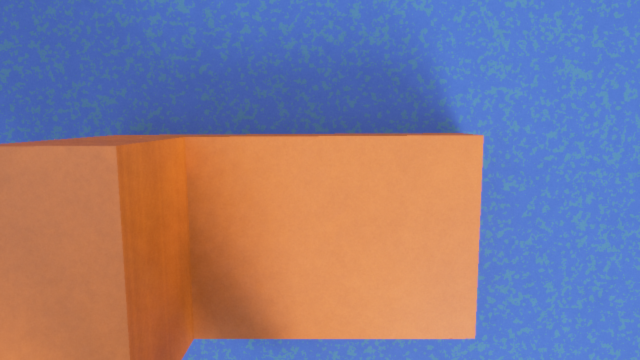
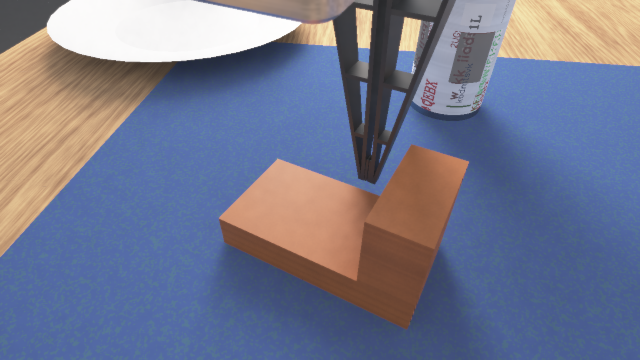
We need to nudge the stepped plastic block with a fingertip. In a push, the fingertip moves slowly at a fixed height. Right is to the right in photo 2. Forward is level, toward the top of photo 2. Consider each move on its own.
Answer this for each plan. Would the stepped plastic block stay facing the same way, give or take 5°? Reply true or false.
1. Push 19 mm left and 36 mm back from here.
false
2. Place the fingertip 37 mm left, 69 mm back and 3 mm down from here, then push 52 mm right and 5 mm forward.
false
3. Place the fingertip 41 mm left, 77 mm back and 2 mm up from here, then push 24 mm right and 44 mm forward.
false
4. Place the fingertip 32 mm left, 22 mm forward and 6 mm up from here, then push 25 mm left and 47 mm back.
false
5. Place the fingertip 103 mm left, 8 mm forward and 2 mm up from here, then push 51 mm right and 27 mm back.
true
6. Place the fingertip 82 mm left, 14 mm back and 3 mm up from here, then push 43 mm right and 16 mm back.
true
